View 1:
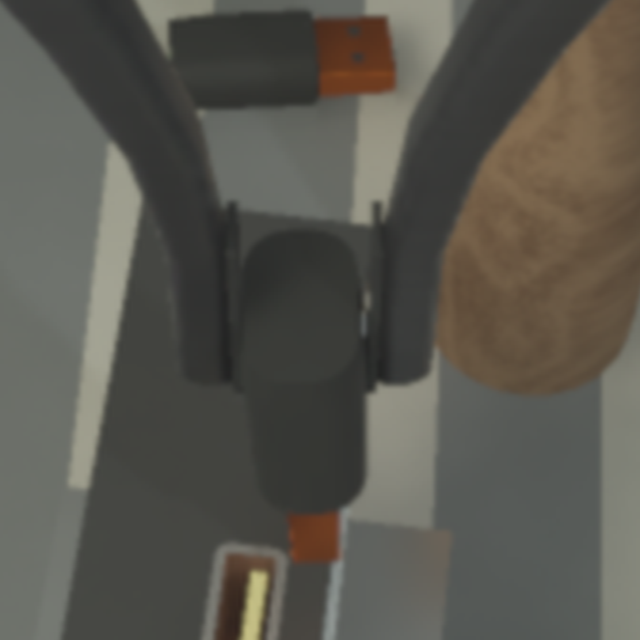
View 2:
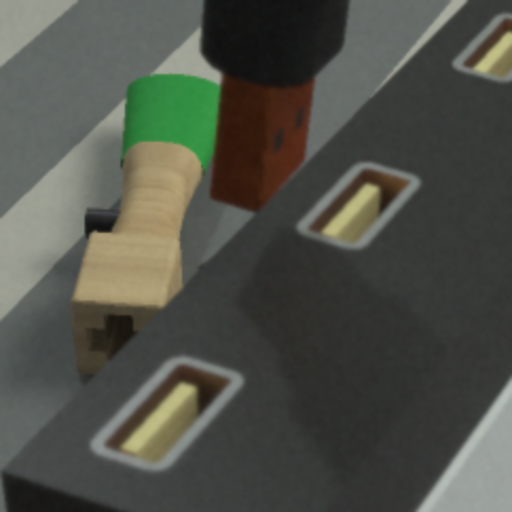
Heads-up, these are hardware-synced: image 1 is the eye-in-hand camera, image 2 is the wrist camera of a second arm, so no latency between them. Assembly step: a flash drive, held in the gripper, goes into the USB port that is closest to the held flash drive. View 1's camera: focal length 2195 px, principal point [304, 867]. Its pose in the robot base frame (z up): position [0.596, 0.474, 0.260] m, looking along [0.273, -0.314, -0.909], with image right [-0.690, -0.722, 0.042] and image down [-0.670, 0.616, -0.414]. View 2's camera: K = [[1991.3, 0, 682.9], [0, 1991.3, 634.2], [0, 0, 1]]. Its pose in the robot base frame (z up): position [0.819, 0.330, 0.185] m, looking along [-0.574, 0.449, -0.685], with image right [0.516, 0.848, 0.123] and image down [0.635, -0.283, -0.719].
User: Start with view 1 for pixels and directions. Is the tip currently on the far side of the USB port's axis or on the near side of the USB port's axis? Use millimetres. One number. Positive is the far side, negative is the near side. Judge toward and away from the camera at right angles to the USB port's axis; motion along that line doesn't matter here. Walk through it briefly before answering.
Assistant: View 1: tip at [317, 504], USB port at [243, 610]
View 2: tip at [257, 180], USB port at [359, 205]
Let g be the gap along the axis, d the offset away from view 1's camera, and s the offset to the right in view 1
s ≈ 6.2 mm
In view 1 it looks 10.0 mm out along the axis: 0.52 g + 0.86 d - 0.02 s = 10.0
In view 2 it looks 1.7 mm out along the axis: 0.85 g - 0.49 d + 0.19 s = 1.7
Solving: g = 5.5 mm, d = 8.5 mm
So: 8.5
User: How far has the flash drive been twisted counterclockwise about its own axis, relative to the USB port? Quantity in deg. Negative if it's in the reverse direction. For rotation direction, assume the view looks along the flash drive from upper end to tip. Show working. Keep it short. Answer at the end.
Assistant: Across its tip, its midline runs from [293, 505] to [341, 504]
Matched to the USB port, that would run from [293, 503] to [341, 506]
So it's rolled about 6° counterclockwise
So: 6
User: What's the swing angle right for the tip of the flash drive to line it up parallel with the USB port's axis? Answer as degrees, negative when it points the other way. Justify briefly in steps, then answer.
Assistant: Tip at [317, 504]
30 mm back along its center line: [302, 332]
If it were straight, that would be at [335, 295]
The difference has a component of 30.8 px left
At about 12.5 px/mm, that's 30.8 / 12.5 = 2.5 mm
Its upper end leans asin(2.5 / 30) = 5° that way, so its tip points right
So: -5
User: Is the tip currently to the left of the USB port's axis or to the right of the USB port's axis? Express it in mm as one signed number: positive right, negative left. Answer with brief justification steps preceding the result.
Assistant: Tip at [317, 504], USB port at [243, 610]
Gap along the axis ≈ 5.5 mm
Pushed straight in, it lands at [314, 537]
Its miss has a component of 66.3 px right
Scale that way ≈ 10.62 px/mm
Offset = 66.3 / 10.62 = 6.2 mm
So: 6.2
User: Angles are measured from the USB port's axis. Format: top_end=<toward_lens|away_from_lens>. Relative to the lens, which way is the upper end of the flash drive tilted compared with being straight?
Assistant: top_end=toward_lens
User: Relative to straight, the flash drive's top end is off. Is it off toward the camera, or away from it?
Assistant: toward
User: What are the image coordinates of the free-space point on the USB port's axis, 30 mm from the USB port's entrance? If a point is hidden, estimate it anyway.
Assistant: [250, 418]
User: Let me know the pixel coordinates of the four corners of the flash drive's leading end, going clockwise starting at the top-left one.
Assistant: [293, 447], [341, 446], [341, 562], [293, 563]
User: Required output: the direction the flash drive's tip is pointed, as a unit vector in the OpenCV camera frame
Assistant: [0.05, 0.30, 0.95]
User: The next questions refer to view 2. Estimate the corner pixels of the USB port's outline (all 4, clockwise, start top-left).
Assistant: [364, 167], [412, 181], [355, 244], [305, 229]
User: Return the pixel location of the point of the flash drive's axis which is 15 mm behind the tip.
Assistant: [276, 19]
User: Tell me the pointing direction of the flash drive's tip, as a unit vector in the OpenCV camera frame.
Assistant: [-0.23, 0.77, 0.60]
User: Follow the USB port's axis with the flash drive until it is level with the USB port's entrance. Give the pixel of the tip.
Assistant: [259, 234]
